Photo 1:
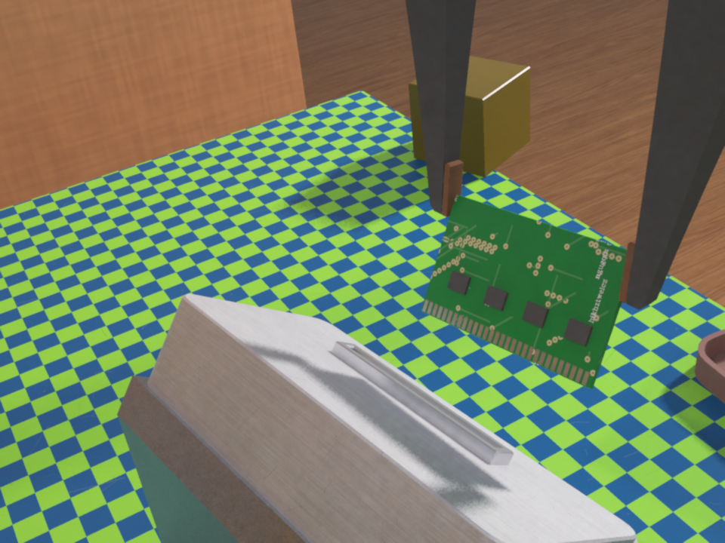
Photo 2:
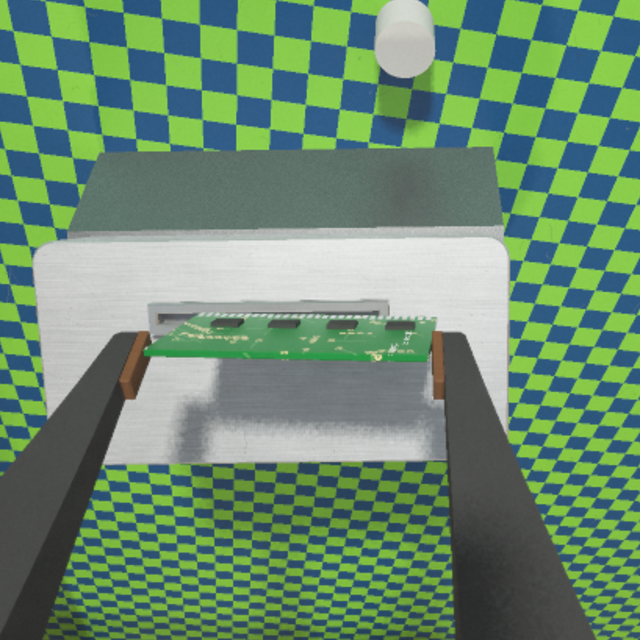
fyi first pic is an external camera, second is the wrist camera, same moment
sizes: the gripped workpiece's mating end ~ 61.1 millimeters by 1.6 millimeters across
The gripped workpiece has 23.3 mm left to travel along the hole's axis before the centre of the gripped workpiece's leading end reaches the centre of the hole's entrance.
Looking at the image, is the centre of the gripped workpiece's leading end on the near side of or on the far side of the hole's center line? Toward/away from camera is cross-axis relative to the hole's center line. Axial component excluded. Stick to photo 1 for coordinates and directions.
Near side

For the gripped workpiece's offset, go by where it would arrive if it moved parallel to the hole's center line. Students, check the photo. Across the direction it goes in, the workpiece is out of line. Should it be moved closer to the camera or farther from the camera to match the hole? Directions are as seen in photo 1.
Farther

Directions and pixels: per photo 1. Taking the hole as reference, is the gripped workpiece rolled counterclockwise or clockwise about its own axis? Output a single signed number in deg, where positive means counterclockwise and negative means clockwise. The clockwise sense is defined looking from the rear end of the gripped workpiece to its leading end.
-1

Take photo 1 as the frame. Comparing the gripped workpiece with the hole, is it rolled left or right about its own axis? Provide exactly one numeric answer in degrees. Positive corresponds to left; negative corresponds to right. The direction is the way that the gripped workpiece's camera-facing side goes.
+1

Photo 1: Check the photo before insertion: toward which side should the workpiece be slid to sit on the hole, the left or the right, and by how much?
The left, 15.6 mm

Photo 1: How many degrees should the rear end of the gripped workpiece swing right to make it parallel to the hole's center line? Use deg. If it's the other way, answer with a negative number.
+7

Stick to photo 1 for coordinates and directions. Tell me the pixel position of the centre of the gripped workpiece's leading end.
(499, 347)

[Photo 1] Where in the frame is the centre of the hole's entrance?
(418, 392)

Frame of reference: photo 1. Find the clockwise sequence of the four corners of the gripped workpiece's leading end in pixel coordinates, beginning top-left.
(423, 312), (426, 312), (589, 387), (586, 387)

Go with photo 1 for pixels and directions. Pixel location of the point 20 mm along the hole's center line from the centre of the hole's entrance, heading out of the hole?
(446, 331)

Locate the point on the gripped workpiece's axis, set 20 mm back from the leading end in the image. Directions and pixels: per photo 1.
(521, 279)

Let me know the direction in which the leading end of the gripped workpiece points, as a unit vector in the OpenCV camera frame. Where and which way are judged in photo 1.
[-0.28, 0.95, 0.14]

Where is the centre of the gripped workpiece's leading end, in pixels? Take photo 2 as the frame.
(317, 317)

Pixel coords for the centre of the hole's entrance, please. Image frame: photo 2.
(268, 318)

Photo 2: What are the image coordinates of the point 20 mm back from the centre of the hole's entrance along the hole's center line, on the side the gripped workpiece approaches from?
(255, 328)

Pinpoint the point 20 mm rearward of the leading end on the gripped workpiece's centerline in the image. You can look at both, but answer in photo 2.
(300, 336)

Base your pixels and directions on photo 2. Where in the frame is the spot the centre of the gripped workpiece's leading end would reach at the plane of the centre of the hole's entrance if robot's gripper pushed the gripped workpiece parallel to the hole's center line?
(326, 306)

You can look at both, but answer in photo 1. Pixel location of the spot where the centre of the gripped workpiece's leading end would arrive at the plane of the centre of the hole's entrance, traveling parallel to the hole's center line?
(465, 420)
